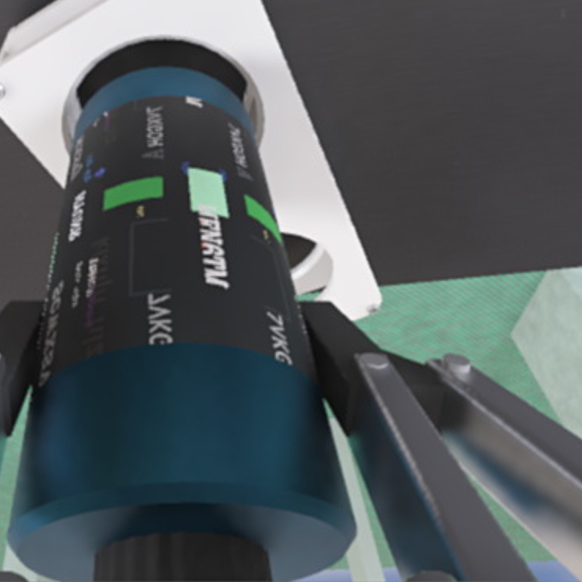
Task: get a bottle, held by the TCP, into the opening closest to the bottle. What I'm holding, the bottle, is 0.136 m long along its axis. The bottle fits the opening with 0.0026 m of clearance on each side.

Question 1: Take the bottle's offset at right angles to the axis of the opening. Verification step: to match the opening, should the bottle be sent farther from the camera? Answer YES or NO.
NO
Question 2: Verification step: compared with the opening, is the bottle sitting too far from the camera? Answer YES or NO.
YES
